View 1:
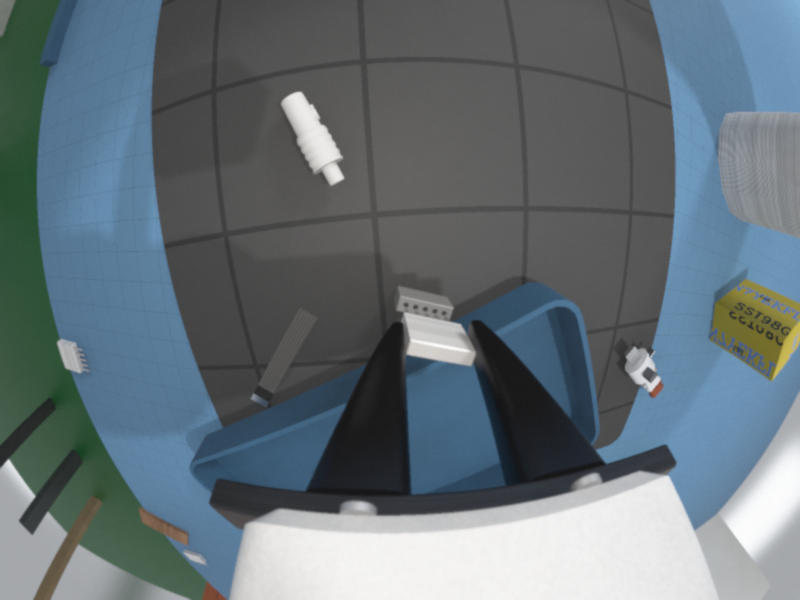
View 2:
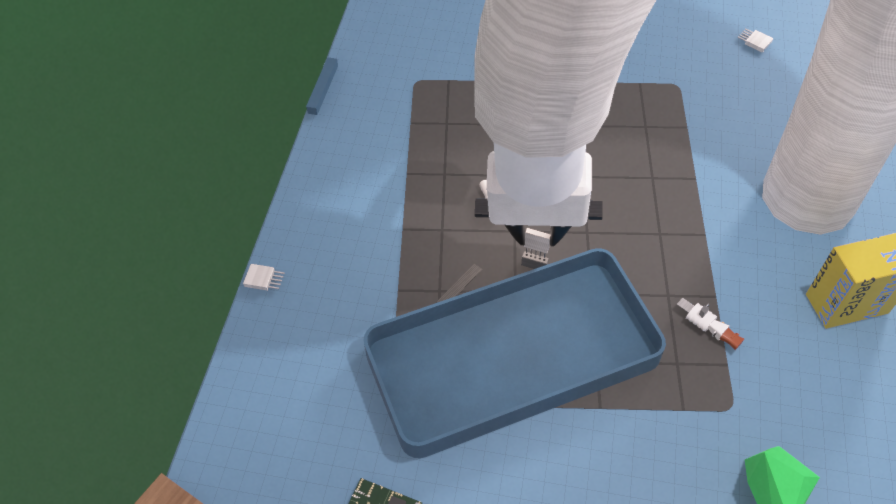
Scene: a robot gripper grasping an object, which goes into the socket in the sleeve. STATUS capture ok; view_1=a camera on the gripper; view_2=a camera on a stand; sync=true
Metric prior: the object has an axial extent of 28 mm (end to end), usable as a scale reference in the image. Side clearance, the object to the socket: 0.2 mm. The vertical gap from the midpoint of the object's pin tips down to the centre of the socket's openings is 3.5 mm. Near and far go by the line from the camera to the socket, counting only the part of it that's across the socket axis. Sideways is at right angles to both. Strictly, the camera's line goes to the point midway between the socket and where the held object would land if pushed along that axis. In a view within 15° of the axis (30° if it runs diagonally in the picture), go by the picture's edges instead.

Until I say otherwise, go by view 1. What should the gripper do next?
It's lined up and straight, so guide it straight in.
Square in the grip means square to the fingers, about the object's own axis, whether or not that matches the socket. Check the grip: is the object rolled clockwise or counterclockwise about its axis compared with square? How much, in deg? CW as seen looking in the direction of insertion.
Clockwise, 16°
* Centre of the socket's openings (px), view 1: (425, 309)
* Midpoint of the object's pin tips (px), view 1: (426, 313)
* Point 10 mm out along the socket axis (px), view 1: (429, 321)
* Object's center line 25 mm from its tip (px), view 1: (440, 349)
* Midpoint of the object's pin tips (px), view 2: (535, 254)
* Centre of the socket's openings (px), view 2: (535, 257)
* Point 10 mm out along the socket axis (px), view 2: (536, 249)
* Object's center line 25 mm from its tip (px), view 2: (537, 235)
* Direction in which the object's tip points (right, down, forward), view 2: [0.00, 0.58, 0.82]
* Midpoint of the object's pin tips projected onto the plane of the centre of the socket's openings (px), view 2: (535, 257)
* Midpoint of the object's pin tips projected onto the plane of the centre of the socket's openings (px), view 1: (424, 309)
